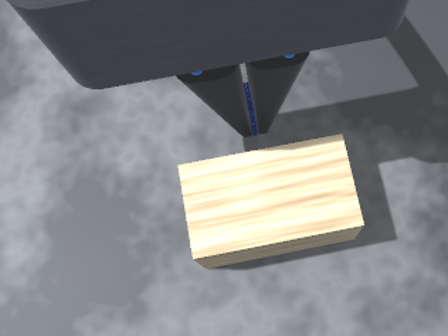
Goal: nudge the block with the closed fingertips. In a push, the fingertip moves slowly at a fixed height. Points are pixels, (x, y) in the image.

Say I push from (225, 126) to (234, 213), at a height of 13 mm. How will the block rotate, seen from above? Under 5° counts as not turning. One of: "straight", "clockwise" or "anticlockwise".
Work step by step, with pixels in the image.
In the image, it goes mostly down.
The center of mass is at (271, 204).
The push's line passes left of the center of mass.
Pushing down, left of the center of mass, turns it counterclockwise.
Answer: anticlockwise
